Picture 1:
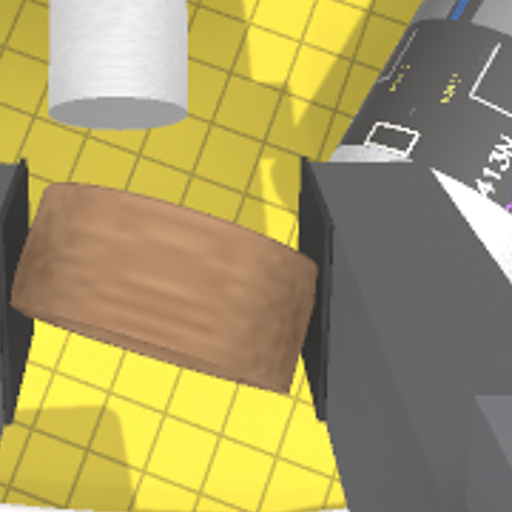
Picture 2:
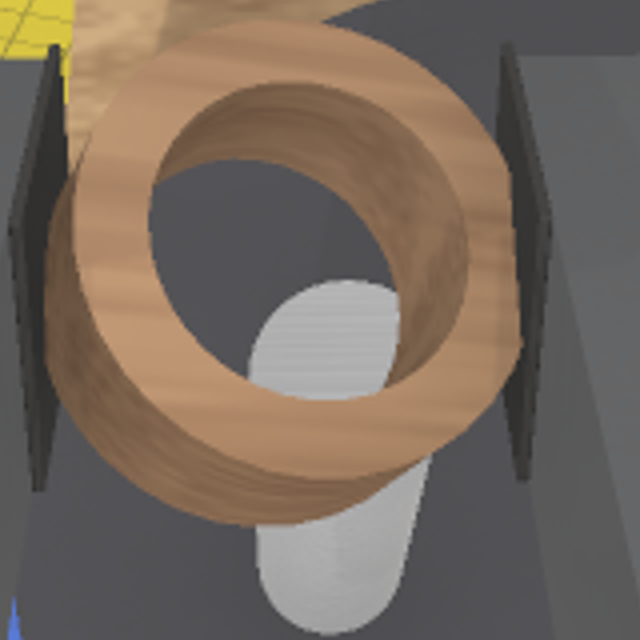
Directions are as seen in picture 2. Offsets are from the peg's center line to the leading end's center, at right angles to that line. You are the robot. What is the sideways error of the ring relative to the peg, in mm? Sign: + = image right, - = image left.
-5.7 mm
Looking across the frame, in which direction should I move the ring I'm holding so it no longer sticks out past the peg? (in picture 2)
To the right.
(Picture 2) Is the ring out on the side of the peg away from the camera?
Yes
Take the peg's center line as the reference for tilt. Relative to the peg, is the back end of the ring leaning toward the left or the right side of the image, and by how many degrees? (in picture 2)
Toward the right side, 17 degrees
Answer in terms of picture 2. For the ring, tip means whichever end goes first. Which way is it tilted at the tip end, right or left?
left
